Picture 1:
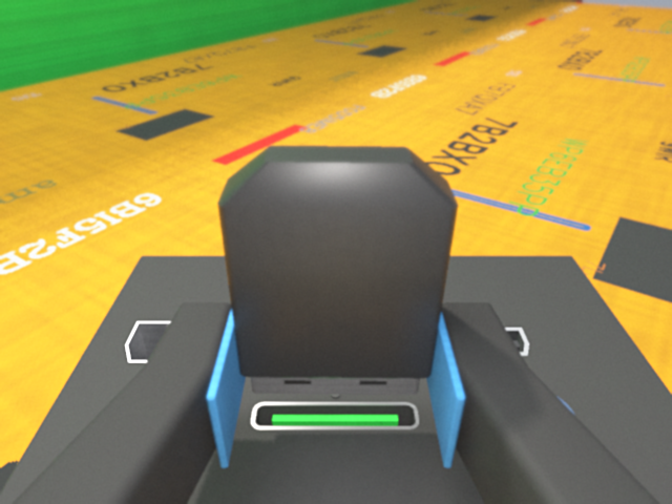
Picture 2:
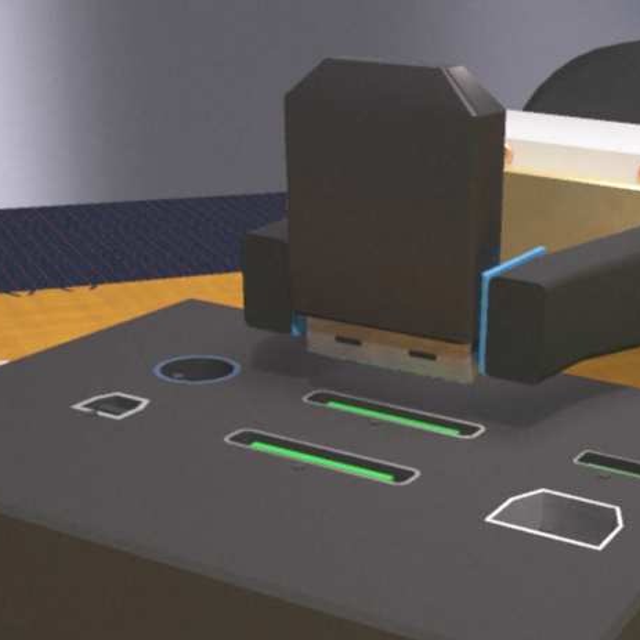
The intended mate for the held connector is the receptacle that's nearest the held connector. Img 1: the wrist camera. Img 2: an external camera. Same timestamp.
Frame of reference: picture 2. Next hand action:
It's lined up and straight, so guide it straight in.
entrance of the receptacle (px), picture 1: (335, 415)
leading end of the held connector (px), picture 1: (335, 385)
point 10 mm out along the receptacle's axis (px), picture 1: (335, 381)
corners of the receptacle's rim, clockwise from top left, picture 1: (257, 405), (413, 405), (416, 426), (253, 426)
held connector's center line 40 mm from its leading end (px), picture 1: (337, 205)
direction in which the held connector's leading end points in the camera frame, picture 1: [-0.01, 0.84, 0.54]
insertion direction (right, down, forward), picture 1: [0.00, 0.84, 0.54]
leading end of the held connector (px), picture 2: (392, 364)
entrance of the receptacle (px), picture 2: (391, 413)
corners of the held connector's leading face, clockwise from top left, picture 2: (304, 351), (319, 344), (483, 377), (470, 385)
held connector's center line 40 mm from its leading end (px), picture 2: (393, 118)
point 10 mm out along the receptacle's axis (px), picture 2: (392, 358)
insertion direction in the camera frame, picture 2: [-0.05, 0.90, 0.44]
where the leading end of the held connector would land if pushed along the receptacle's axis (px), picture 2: (391, 413)
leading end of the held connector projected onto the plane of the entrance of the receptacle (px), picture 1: (335, 415)
